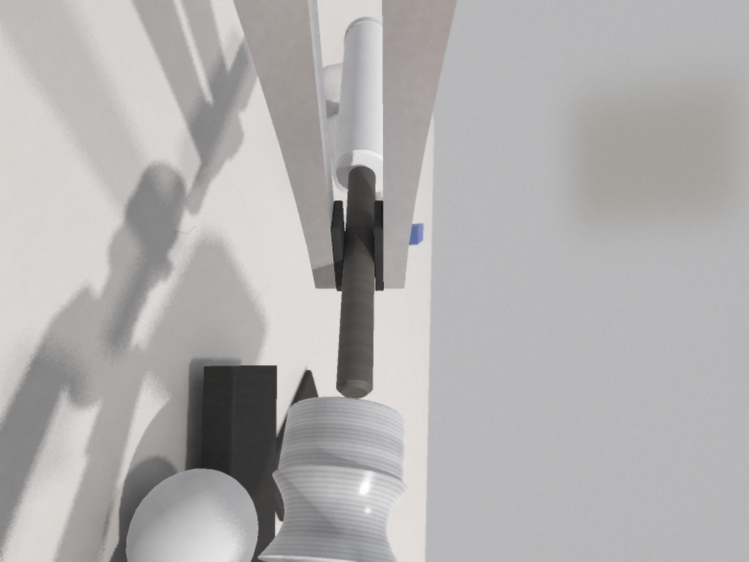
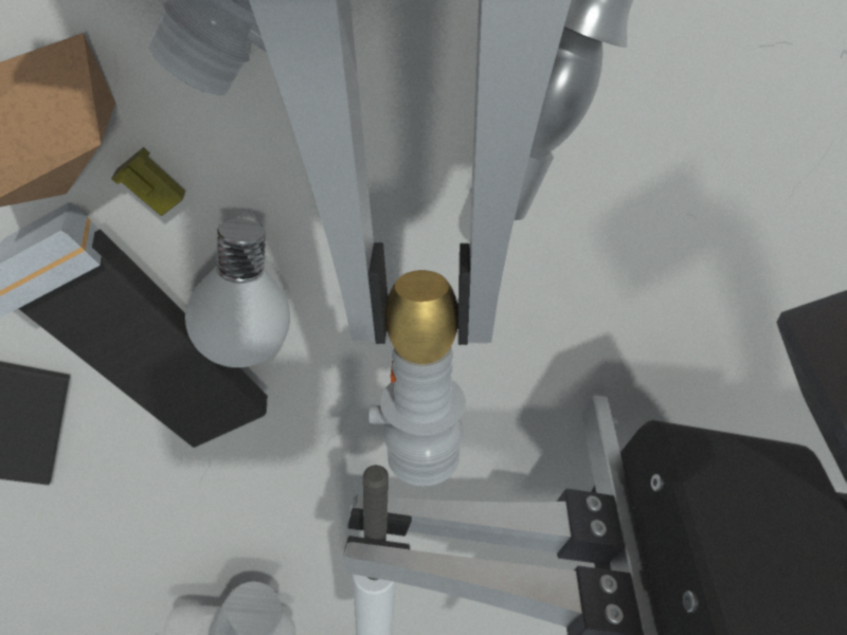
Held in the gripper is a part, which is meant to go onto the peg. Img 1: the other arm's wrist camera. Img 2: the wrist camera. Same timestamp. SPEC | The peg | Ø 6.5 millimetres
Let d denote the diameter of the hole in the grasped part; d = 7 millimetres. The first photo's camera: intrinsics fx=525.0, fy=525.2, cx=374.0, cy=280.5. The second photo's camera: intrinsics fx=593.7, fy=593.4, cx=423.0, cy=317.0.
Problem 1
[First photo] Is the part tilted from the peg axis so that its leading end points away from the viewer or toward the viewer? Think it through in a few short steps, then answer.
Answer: Leading end at (347, 417)
10 mm back along its center line: (339, 489)
If it were straight, that would be at (344, 488)
The difference has a component of 1.6 px away from the viewer
At about 2.11 px/mm, that's 1.6 / 2.11 = 0.8 mm
Its back end leans asin(0.8 / 10) = 5° that way, so its leading end points toward the viewer
Answer: toward

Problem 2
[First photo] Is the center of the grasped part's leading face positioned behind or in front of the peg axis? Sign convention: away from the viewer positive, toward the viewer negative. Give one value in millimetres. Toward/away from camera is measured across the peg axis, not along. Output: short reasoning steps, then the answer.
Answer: The first photo: leading end at (347, 417), peg at (354, 393)
The second photo: leading end at (423, 455), peg at (375, 474)
Let g be the gap along the axis, d the offset away from the first photo's camera, and s the offset to the right in the first photo
s ≈ -1.0 mm
In the first photo it looks 3.5 mm out along the axis: 0.91 g + 0.42 d = 3.5
In the second photo it looks 11.3 mm across the axis (right is positive): -0.99 d - 0.16 s = 11.3
Solving: g = 9.0 mm, d = -11.3 mm
Answer: -11.3

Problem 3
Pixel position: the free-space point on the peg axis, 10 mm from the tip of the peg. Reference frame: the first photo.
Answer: (352, 450)

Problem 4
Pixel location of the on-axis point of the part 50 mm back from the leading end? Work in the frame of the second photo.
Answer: (421, 286)

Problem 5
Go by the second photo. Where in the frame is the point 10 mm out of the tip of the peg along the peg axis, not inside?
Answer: (376, 451)

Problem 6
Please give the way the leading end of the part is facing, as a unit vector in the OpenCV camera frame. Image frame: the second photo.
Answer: [0.01, 0.77, 0.63]

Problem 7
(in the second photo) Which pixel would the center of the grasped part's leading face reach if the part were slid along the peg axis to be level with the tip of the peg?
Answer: (421, 476)

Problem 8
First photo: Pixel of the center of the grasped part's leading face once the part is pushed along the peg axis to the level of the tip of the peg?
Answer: (349, 361)

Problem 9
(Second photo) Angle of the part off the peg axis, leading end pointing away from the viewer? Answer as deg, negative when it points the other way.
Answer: -4

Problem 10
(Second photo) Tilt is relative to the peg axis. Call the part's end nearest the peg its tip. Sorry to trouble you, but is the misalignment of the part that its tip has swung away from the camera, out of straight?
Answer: No
